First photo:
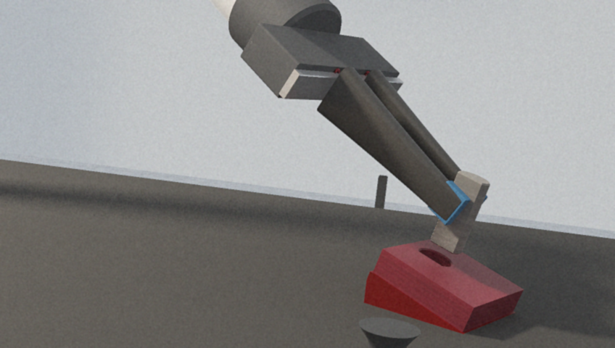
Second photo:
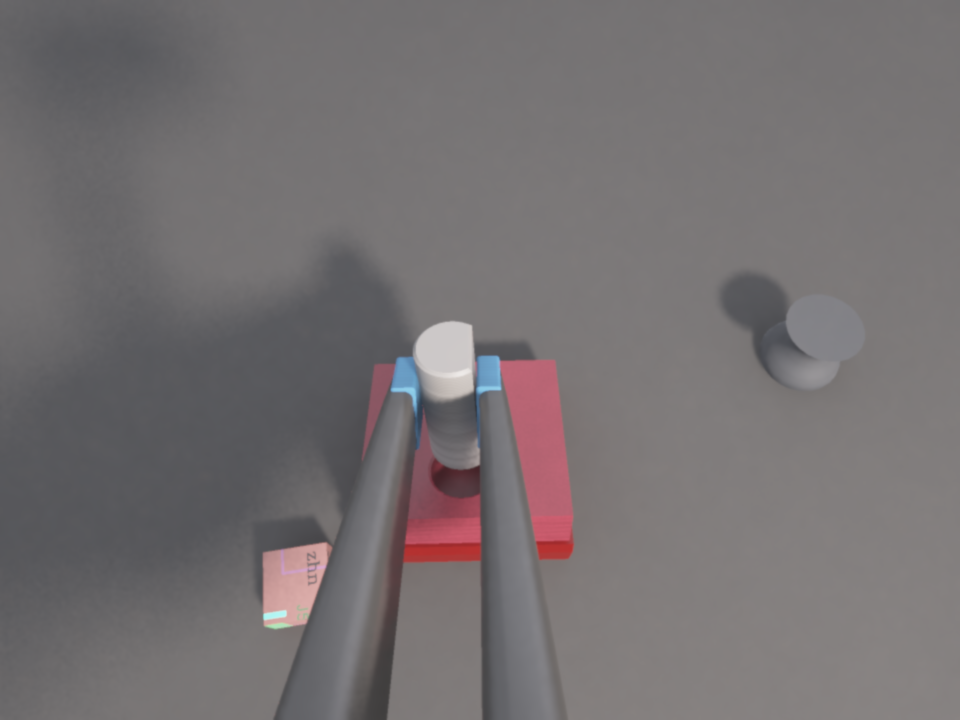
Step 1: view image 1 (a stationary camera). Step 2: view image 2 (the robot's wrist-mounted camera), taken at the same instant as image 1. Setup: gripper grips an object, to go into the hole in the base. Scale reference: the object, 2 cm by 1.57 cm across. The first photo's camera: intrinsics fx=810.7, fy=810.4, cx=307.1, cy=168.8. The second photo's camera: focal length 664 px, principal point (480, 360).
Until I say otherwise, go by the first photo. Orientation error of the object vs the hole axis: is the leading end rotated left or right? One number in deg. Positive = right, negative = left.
1.0
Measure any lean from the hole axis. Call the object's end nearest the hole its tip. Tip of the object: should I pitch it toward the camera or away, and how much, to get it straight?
Away, 2.0°
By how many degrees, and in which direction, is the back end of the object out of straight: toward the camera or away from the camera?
2.0°, away from the camera
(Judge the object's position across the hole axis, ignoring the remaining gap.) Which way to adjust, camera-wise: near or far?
Far.
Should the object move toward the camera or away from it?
away
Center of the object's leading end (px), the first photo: (445, 247)
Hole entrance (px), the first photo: (435, 257)
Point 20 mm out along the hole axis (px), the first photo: (448, 228)
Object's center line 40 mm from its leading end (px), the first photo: (470, 186)
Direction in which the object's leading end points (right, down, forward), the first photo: [-0.33, 0.91, 0.26]
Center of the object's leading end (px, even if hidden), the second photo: (462, 443)
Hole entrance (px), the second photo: (462, 468)
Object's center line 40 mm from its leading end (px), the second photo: (452, 361)
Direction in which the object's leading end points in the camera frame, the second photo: [0.05, 0.65, 0.76]
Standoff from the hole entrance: 0.91 cm
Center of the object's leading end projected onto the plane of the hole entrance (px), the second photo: (463, 459)
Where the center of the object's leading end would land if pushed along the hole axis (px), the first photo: (439, 260)
